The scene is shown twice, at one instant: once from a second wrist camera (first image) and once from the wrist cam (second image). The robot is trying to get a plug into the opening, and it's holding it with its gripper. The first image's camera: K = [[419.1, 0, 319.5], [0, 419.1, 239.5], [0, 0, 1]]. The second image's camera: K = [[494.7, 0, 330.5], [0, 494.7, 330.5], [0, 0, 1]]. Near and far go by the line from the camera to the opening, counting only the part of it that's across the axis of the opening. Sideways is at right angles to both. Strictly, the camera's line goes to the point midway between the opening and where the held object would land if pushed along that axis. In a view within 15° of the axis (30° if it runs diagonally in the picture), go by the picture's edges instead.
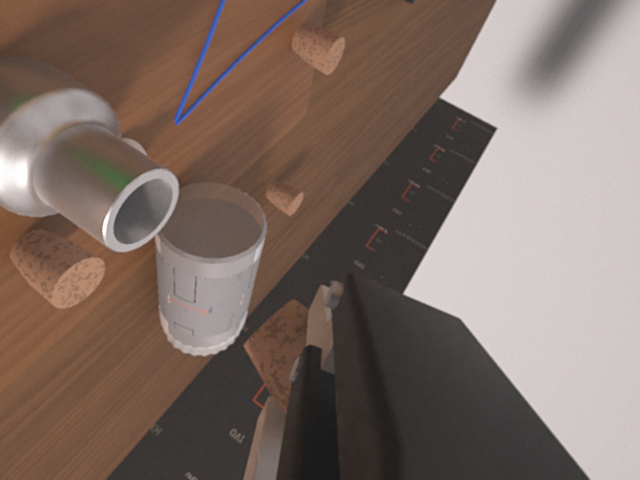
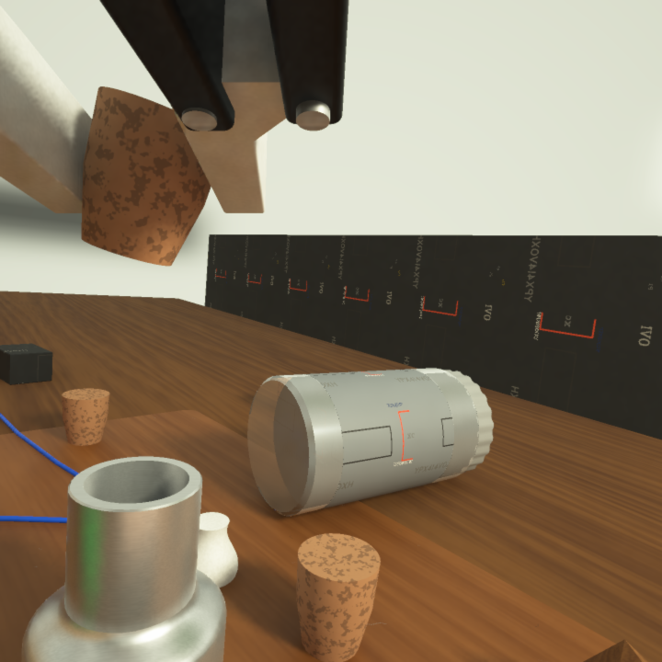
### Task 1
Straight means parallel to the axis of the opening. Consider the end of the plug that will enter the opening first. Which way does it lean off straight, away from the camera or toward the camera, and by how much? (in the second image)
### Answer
Away from the camera, 7°
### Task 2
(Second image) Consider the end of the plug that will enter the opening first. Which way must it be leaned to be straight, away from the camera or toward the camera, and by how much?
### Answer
Toward the camera, 7°
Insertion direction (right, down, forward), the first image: [-0.83, -0.53, 0.18]
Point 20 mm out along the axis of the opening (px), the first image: (193, 245)
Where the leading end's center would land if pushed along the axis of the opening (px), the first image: (114, 214)
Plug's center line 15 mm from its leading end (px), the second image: (147, 181)
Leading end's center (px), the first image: (269, 322)
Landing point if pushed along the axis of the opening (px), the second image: (117, 504)
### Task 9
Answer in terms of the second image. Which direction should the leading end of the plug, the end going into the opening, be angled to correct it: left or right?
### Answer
right
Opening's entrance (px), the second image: (138, 479)
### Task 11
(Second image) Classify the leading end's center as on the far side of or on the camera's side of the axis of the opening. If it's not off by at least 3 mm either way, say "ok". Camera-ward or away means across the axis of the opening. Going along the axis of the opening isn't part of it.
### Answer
Camera's side
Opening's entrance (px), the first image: (144, 211)
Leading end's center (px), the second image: (128, 251)
